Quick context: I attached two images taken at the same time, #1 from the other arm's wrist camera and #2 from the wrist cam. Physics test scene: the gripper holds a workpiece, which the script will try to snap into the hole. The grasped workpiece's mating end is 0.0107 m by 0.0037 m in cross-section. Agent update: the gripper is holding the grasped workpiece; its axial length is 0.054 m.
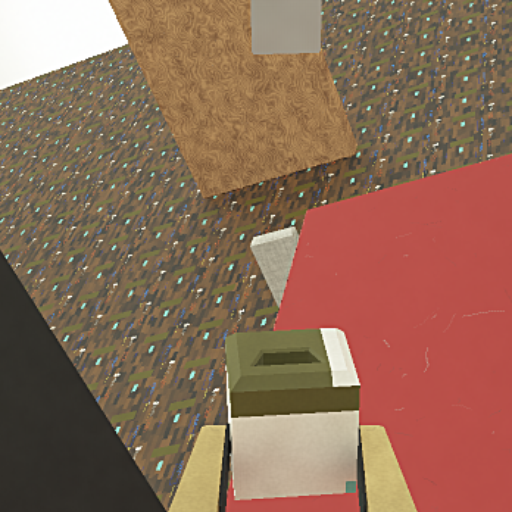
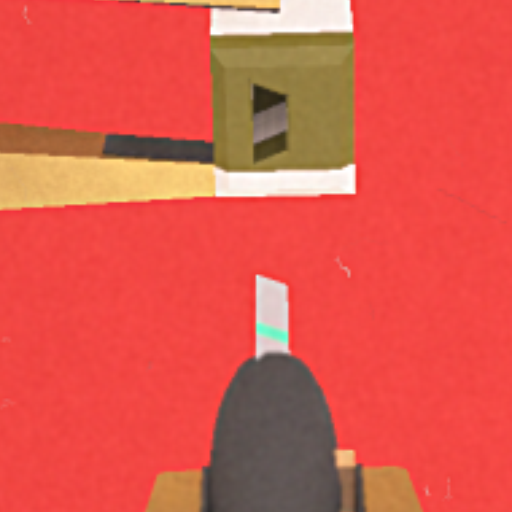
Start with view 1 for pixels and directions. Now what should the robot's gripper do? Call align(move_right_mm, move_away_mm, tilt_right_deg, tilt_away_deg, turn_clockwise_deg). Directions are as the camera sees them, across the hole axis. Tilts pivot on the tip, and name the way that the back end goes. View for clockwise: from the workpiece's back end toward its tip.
align(0.0, 0.0, 0, 0, 0)
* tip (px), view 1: (285, 50)
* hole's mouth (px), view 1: (287, 356)
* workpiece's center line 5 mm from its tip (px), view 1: (285, 17)
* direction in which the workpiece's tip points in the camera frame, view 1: [0.00, 0.84, 0.54]
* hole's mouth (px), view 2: (269, 125)
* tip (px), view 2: (272, 311)
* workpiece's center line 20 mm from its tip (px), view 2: (273, 398)
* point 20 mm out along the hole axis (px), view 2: (270, 185)
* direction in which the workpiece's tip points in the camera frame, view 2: [0.01, -0.58, 0.81]
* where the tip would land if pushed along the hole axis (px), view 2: (269, 125)
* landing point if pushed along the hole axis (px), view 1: (287, 356)
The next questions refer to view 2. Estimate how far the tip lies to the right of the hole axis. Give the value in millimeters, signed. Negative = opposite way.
0.0
